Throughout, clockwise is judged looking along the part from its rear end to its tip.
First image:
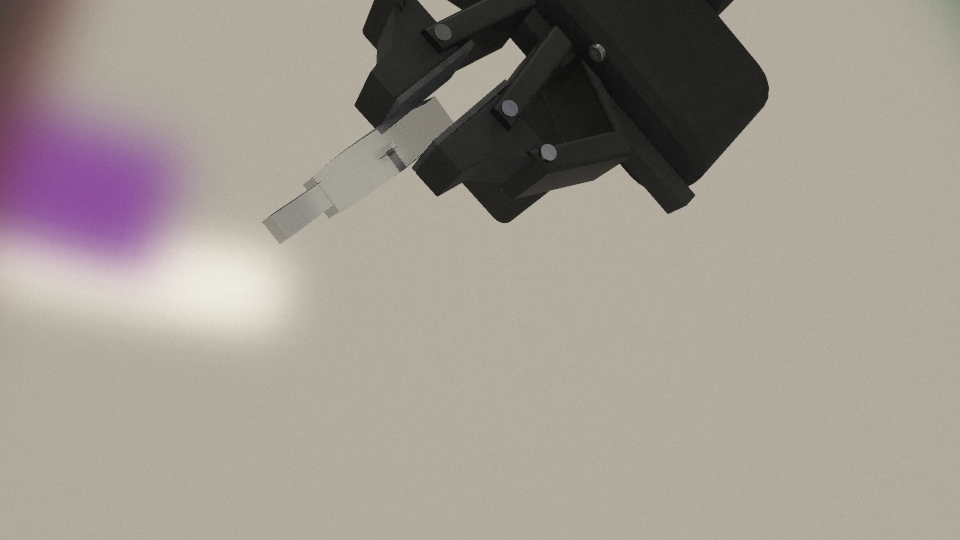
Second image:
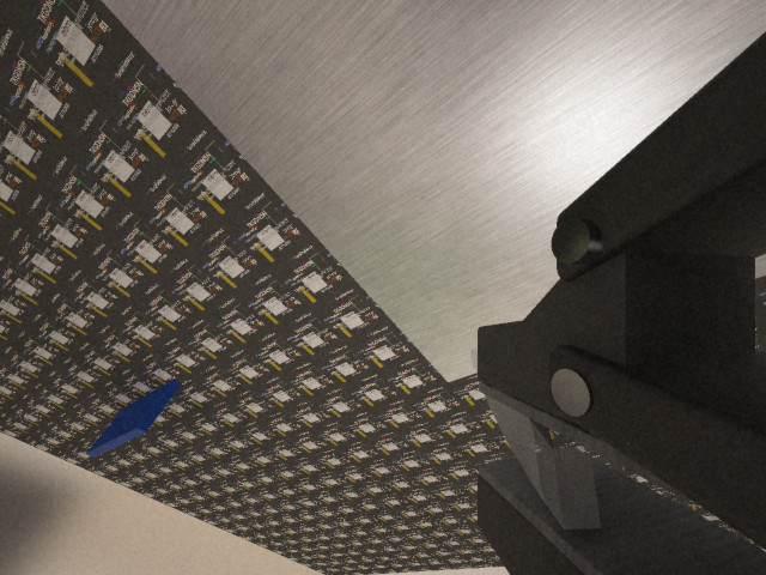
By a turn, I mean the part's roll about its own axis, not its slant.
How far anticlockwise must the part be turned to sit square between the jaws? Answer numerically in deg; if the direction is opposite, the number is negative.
-8
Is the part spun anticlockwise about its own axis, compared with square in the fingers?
yes
